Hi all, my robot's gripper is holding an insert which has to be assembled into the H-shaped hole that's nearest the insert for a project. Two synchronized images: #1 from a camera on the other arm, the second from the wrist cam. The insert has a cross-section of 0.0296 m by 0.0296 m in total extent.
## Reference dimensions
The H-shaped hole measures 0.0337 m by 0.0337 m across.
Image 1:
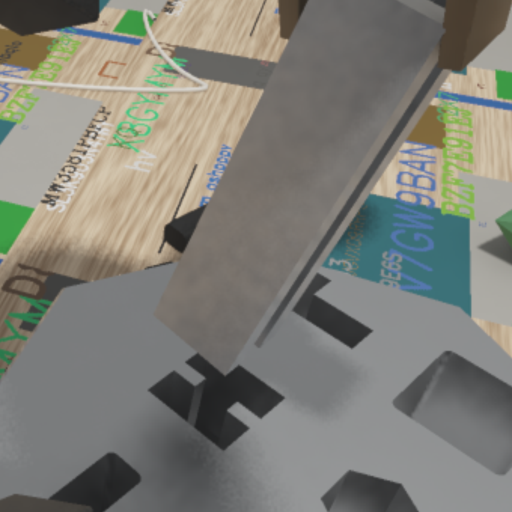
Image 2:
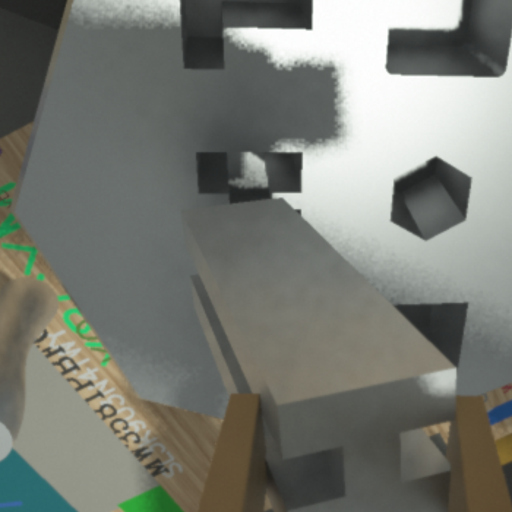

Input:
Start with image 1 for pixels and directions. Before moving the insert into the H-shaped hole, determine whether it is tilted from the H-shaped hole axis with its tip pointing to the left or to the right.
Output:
left
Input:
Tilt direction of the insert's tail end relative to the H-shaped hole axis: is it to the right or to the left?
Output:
right
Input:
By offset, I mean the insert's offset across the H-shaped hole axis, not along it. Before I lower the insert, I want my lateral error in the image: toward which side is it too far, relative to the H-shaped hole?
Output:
The left.
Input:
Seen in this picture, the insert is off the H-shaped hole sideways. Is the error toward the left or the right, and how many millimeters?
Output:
Toward the left, 6 mm
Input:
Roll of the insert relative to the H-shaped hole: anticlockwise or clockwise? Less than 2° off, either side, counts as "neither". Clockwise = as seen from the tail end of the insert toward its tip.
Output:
anticlockwise
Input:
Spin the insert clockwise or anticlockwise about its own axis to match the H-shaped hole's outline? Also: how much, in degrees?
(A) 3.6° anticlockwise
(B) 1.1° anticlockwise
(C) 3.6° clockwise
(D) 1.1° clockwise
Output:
C
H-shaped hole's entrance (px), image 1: (216,393)
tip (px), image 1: (214,325)
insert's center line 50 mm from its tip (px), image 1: (283,206)
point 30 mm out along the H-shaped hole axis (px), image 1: (231,334)
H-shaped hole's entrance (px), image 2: (250,201)
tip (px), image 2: (237,252)
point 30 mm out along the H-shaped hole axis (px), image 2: (255,241)
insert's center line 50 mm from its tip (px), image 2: (278,315)
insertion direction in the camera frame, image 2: [-0.16, -0.53, 0.83]
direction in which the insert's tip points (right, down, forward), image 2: [-0.33, -0.38, 0.86]
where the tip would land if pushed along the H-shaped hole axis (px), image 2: (234,208)
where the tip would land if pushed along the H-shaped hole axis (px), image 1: (199,388)
